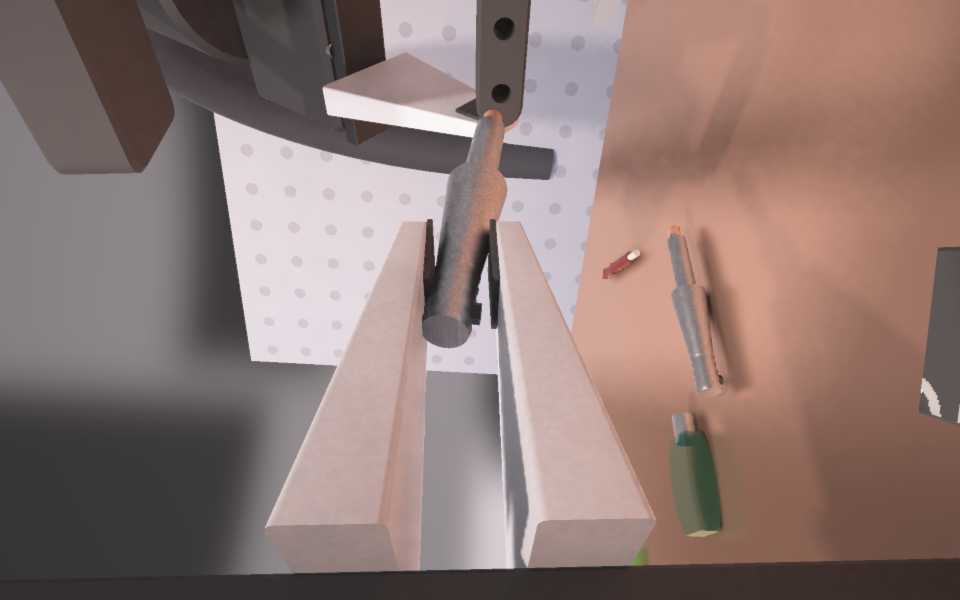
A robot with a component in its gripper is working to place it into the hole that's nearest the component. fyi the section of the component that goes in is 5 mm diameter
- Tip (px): (492, 118)
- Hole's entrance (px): (501, 93)
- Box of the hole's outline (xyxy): [491, 83, 511, 103]
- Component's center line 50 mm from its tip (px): (466, 234)
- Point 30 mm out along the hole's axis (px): (508, 146)
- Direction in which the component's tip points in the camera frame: [0.12, -0.69, 0.71]
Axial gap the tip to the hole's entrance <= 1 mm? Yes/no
No
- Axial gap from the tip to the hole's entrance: 15.8 mm
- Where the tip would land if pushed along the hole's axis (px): (490, 92)
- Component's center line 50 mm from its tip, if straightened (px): (504, 237)
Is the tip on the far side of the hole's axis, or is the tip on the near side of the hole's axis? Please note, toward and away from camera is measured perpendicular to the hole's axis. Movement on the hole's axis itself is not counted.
Near side
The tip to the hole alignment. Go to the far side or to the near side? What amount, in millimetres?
Far side, 0.8 mm
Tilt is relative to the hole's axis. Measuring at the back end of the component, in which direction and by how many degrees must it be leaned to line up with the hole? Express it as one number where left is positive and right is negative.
-8°
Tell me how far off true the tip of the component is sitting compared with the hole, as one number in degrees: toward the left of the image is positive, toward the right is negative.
-8°
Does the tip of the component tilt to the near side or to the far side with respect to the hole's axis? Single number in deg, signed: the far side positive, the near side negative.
2
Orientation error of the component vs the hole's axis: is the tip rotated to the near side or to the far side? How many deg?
Far side, 2°
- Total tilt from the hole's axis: 8°
